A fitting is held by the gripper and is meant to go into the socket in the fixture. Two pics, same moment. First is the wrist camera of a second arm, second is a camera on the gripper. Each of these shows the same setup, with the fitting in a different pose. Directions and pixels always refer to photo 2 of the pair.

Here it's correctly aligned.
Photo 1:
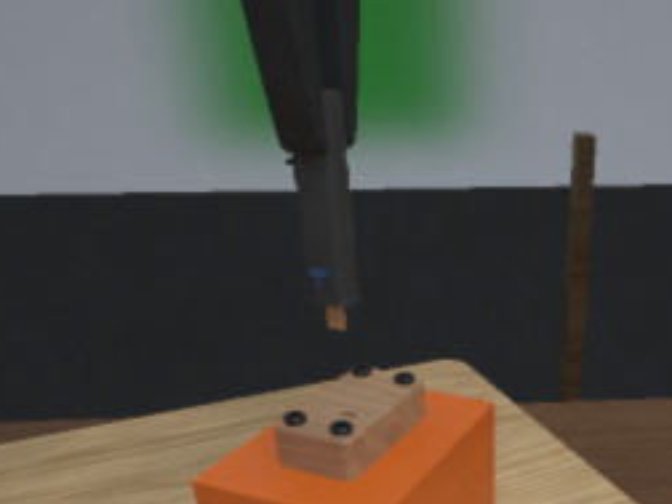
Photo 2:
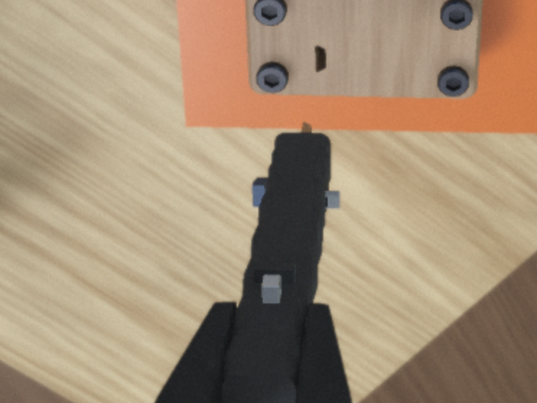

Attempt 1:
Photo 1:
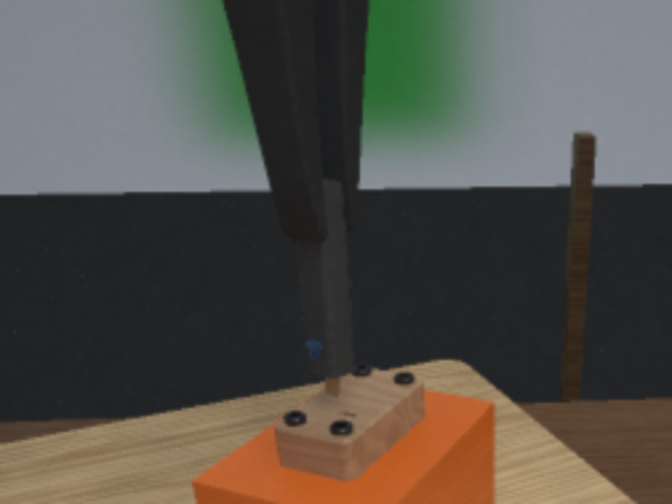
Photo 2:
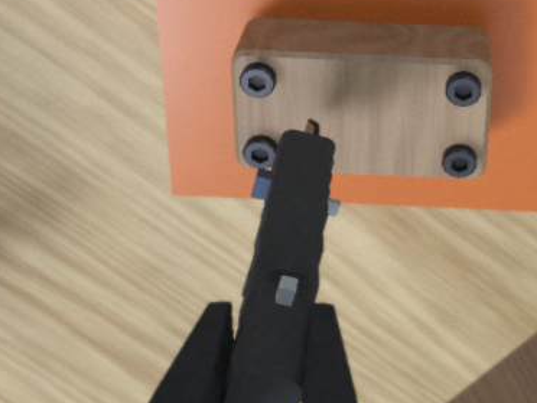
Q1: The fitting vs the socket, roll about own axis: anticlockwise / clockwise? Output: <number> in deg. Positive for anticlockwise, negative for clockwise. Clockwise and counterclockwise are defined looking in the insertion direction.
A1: -15
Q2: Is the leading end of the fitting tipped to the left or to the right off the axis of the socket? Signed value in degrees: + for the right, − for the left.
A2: -2
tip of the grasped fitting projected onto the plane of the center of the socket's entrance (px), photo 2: (311,117)
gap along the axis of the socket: 5.7 mm

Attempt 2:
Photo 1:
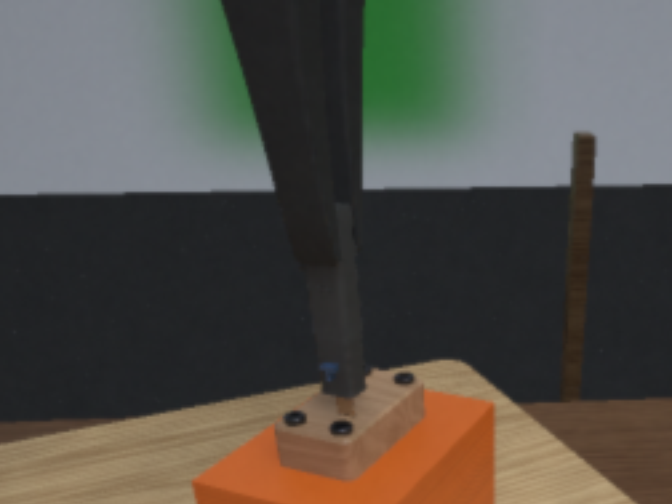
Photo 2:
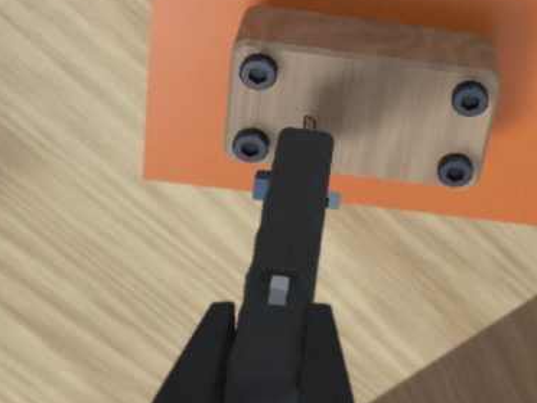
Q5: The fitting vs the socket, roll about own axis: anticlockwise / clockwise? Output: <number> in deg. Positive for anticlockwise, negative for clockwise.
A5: 0
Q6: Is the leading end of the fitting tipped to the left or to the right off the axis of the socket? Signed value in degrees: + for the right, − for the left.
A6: 0
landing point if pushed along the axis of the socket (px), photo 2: (308,129)
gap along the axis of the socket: 0.2 mm

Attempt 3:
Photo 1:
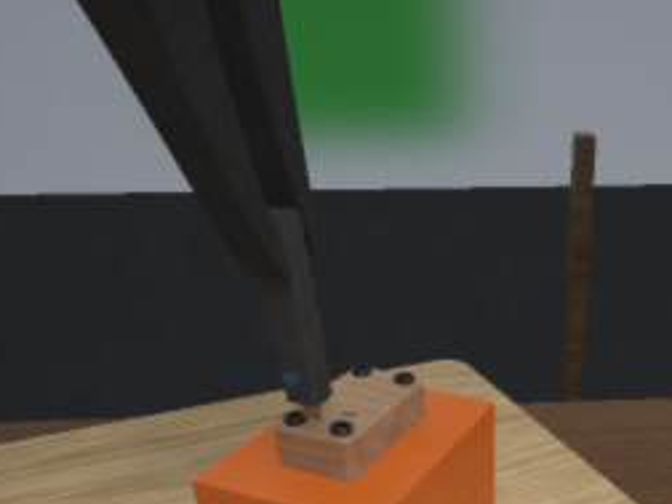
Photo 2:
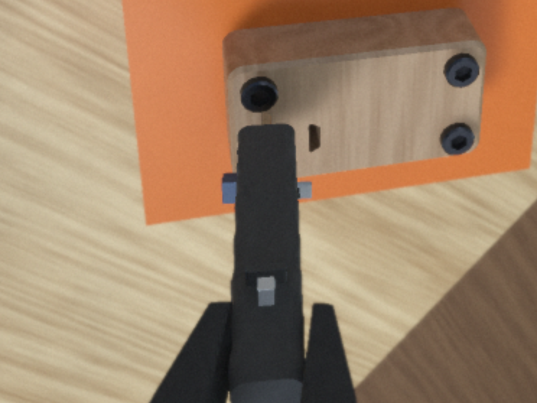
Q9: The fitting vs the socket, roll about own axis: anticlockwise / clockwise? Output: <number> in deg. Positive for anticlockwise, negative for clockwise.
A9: 0
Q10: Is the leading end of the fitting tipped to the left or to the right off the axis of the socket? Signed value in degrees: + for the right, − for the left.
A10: 6
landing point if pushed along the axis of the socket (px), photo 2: (266,119)
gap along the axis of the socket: 1.4 mm
